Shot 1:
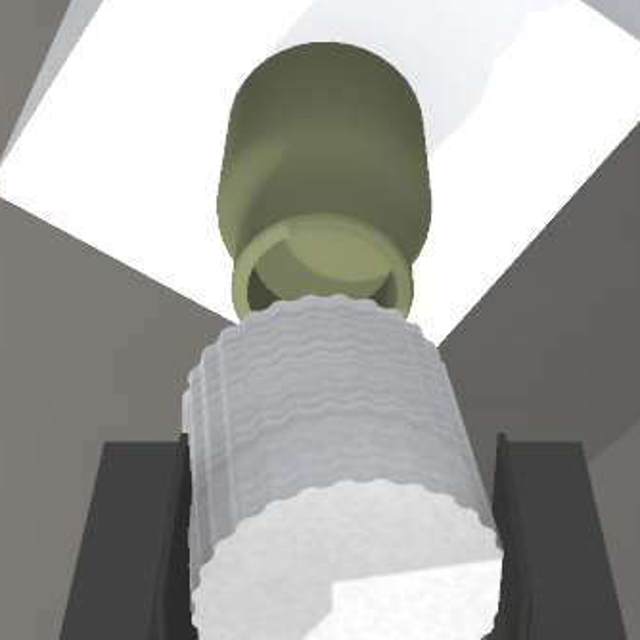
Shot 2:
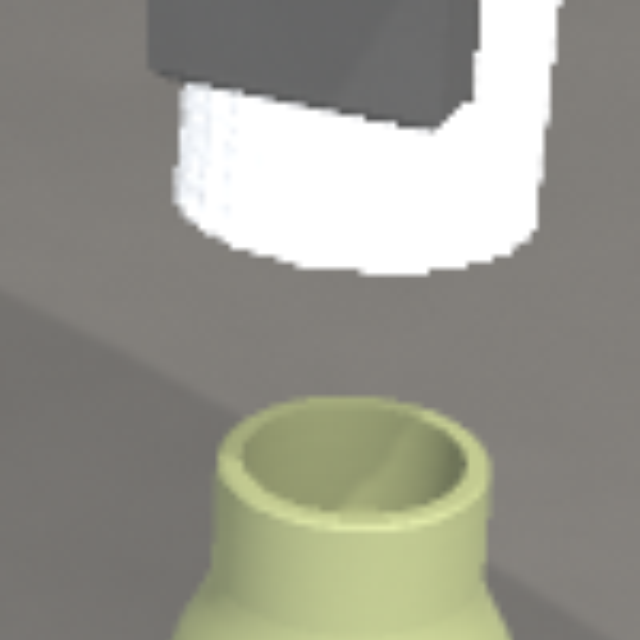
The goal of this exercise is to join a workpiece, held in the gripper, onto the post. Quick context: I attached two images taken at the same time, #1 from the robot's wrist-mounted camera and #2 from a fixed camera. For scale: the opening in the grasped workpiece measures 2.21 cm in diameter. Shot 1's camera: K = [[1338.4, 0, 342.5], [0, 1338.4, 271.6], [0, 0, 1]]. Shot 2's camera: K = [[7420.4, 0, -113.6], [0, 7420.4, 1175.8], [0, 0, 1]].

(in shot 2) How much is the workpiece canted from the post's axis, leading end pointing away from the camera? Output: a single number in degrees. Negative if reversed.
-7

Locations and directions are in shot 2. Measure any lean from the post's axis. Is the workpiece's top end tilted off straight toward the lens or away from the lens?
Away from the lens, 7 degrees.

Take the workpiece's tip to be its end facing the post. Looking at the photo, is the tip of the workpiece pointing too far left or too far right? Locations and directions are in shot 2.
It's pointing too far left.

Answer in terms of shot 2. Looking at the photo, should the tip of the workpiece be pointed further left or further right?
It should be pointed further right.

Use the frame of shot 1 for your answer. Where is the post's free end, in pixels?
(322, 294)

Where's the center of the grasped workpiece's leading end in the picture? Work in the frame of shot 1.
(317, 405)

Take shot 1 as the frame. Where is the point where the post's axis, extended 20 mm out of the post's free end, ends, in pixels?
(319, 403)

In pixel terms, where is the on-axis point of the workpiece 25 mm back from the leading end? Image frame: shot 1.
(349, 586)

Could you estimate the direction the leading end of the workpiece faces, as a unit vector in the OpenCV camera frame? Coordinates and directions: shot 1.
[-0.13, -0.54, 0.83]

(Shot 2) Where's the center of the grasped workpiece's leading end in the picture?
(354, 207)

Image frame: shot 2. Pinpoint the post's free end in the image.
(353, 459)

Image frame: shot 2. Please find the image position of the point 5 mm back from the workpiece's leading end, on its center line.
(360, 145)

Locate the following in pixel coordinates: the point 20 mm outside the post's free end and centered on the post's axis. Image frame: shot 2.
(367, 226)

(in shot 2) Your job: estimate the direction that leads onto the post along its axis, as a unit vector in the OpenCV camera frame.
[-0.01, 0.82, 0.57]

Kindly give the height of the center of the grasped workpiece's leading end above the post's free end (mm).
21.5 mm

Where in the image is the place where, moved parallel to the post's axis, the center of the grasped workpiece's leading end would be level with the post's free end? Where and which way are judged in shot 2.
(340, 457)

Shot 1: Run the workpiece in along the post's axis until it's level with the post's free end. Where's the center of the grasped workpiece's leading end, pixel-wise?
(320, 287)

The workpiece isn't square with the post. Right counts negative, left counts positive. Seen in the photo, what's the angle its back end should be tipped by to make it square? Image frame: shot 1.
7°

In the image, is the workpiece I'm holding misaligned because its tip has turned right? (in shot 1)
No
